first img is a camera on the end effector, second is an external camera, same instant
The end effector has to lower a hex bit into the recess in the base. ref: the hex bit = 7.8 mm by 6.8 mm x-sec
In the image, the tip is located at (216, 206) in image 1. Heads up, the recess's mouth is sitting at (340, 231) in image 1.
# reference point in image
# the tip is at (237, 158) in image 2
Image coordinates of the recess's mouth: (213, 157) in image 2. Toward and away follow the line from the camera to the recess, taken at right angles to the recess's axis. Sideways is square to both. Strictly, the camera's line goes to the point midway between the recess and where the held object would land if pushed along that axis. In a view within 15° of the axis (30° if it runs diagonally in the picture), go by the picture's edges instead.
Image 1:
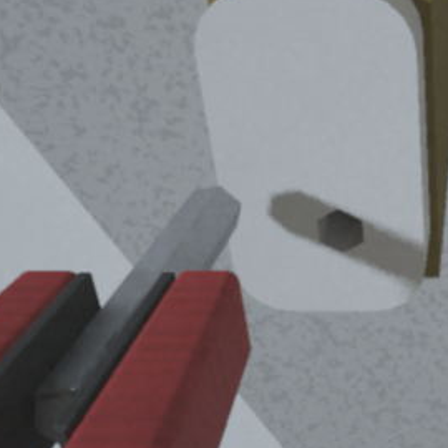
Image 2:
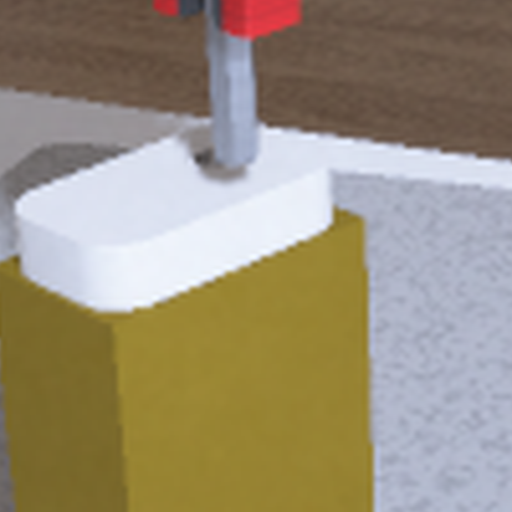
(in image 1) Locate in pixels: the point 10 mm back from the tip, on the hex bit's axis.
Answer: (190, 245)

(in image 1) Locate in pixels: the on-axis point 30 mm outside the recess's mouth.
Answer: (293, 367)

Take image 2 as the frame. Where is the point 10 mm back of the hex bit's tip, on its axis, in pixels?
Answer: (233, 100)

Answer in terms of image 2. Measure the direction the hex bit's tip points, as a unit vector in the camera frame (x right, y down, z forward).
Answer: [0.09, 0.88, 0.46]

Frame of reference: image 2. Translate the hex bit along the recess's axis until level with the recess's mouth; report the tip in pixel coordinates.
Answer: (239, 196)

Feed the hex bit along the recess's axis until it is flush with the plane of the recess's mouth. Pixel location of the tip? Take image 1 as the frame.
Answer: (232, 184)

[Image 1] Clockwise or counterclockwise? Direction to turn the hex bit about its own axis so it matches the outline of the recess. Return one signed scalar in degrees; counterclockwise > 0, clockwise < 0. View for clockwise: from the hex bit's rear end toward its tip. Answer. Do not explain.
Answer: +18

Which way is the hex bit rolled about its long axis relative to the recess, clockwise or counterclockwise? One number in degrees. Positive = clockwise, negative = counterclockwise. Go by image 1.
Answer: +18

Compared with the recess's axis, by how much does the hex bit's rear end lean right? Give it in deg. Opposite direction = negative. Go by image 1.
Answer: 0

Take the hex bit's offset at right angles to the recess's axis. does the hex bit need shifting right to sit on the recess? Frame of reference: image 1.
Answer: yes

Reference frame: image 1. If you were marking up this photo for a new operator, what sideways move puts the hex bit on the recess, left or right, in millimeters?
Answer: Right, 17.7 mm
